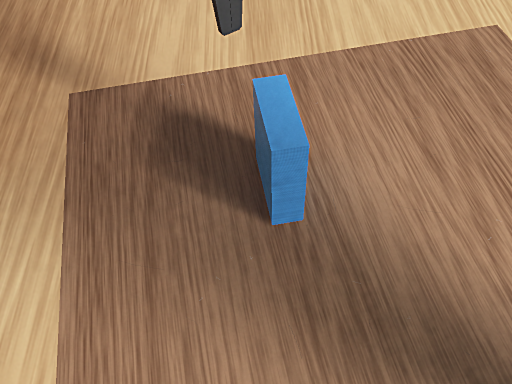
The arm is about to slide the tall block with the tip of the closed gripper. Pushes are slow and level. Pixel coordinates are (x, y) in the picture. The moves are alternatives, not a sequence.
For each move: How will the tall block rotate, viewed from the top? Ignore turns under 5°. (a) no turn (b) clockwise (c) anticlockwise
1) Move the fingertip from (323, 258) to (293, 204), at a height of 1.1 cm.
a
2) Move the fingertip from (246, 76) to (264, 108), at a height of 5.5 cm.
a
